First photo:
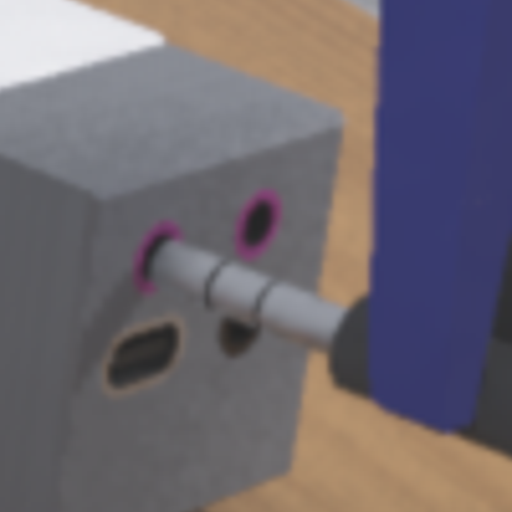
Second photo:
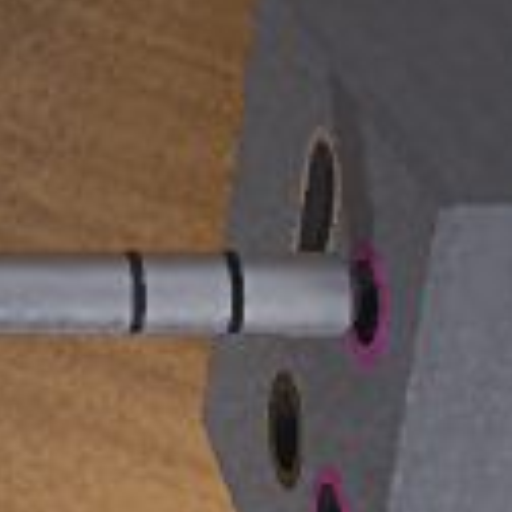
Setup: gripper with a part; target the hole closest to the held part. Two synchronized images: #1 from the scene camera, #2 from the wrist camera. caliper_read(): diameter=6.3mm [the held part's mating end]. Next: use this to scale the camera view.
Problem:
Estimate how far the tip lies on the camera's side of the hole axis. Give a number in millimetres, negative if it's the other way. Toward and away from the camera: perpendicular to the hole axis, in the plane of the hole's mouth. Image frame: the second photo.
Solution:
0

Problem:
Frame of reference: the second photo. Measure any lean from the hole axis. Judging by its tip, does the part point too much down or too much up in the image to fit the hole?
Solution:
up

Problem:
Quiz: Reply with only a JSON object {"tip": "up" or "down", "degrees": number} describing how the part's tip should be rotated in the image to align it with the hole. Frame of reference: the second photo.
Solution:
{"tip": "down", "degrees": 2}

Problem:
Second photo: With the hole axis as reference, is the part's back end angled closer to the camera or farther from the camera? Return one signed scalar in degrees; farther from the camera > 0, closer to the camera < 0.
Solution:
+1
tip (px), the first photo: (161, 262)
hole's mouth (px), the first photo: (157, 257)
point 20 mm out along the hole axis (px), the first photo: (284, 310)
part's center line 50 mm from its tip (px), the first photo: (496, 396)
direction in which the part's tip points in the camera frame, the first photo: [-0.77, -0.28, 0.58]
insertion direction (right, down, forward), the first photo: [-0.75, -0.28, 0.60]
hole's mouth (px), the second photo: (364, 302)
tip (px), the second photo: (350, 292)
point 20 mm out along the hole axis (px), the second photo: (107, 293)
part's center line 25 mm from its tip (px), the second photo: (27, 291)
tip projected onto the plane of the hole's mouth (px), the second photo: (366, 293)
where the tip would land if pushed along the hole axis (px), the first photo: (153, 258)
